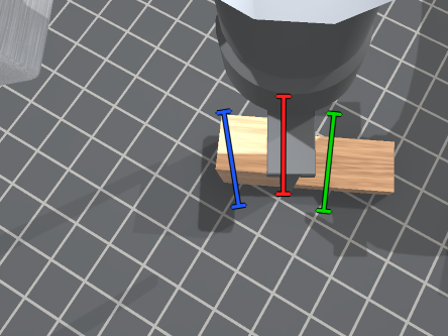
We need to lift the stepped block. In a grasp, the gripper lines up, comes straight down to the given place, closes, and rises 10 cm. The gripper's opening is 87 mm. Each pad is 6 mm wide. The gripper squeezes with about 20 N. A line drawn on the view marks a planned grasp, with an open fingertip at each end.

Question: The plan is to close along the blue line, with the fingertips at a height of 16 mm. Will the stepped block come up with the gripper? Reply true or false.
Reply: true
